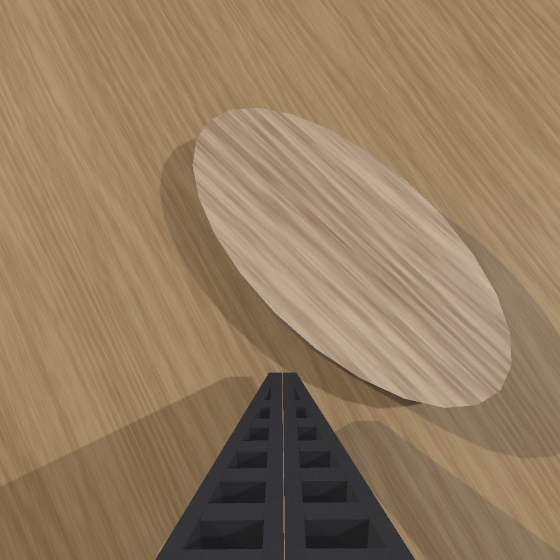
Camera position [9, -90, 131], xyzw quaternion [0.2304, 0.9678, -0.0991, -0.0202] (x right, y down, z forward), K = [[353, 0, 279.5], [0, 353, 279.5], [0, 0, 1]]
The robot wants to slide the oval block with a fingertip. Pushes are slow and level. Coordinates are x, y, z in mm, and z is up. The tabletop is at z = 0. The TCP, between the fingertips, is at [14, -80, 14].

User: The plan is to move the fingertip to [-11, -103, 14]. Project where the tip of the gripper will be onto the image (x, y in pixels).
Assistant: [317, 290]

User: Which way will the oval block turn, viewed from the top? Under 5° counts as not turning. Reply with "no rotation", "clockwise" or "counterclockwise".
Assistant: no rotation

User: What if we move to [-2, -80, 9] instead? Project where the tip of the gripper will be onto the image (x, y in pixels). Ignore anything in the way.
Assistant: [326, 364]

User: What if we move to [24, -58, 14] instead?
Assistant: [287, 471]

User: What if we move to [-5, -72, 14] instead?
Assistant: [347, 383]
